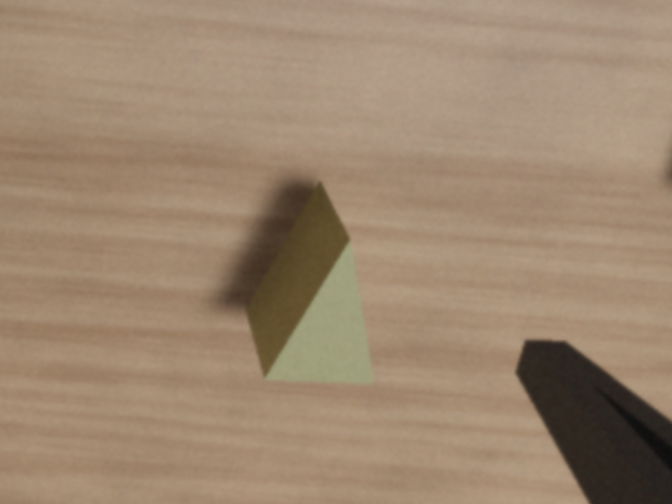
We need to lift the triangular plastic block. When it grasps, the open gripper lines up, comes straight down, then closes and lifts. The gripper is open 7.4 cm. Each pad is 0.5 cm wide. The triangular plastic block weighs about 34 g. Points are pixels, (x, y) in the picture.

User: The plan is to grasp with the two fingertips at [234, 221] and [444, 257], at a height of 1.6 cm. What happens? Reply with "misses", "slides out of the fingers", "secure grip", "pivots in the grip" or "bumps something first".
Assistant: secure grip
